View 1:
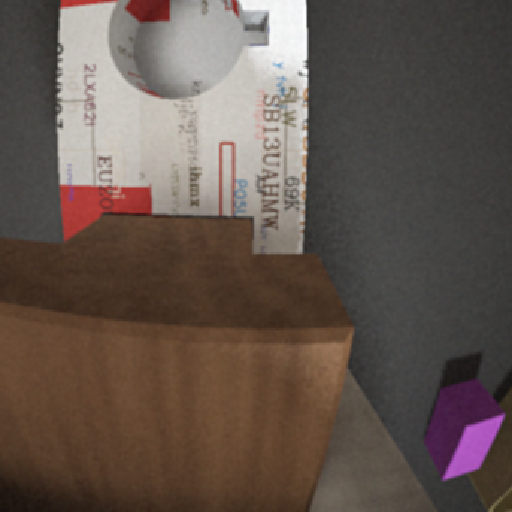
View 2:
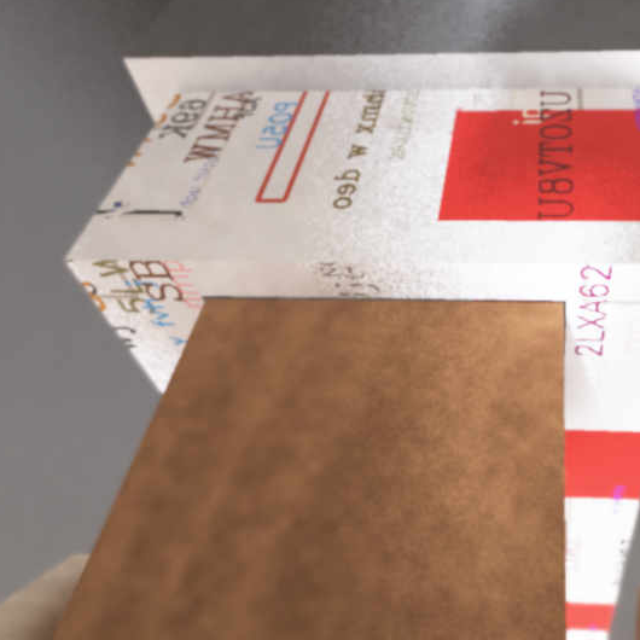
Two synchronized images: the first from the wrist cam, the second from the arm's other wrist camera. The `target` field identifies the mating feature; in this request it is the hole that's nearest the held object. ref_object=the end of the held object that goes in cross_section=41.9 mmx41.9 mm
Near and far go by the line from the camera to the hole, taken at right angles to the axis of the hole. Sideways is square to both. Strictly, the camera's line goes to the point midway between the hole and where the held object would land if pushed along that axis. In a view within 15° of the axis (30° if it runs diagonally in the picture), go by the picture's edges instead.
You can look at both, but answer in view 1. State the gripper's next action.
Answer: It's lined up and straight, so slide it straight in.
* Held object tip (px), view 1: (177, 286)
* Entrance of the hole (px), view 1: (177, 285)
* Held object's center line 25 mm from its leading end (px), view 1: (158, 331)
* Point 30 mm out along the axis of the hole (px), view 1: (154, 341)
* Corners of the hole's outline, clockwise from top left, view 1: (102, 211), (253, 216), (249, 349), (114, 339)
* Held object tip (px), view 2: (407, 400)
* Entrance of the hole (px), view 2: (407, 400)
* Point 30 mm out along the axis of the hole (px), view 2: (367, 633)
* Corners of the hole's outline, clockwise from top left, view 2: (200, 295), (567, 299), (559, 476), (297, 468)
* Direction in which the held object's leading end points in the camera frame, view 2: [0.06, -0.74, 0.67]
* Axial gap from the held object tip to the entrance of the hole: 0 mm
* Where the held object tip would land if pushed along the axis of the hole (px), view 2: (407, 399)
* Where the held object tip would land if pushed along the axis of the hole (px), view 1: (177, 286)

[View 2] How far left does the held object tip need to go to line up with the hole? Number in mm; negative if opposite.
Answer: 0
